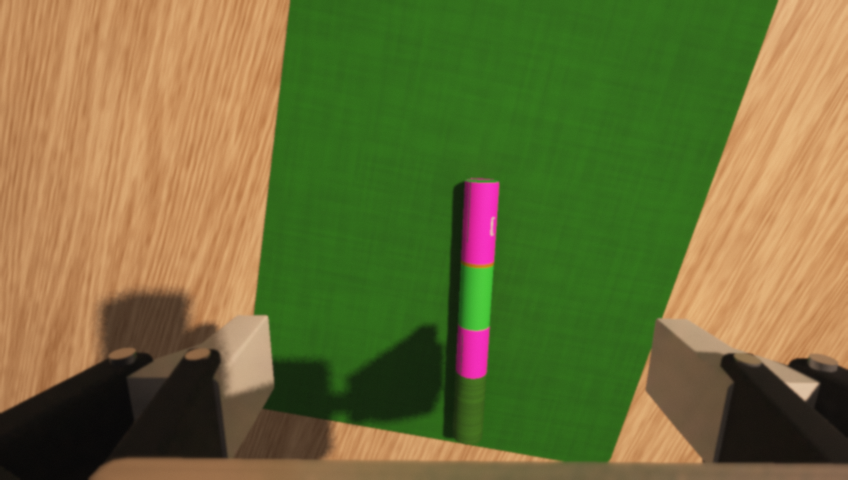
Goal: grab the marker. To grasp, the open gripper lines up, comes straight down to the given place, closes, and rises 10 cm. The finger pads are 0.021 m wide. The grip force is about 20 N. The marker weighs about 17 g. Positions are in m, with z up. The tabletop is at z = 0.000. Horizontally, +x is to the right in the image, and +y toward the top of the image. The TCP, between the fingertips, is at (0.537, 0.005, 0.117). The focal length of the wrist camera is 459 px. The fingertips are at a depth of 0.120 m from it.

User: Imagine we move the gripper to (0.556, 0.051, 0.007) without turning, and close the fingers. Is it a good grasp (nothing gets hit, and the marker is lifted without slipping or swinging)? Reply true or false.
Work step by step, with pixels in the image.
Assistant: Open fingertips: (379, 147) and (592, 149)
Their height above the table: 0.007 m
Way in: clear.
Between the pads: nothing. They close 0.004 m to the side of it.
Answer: false
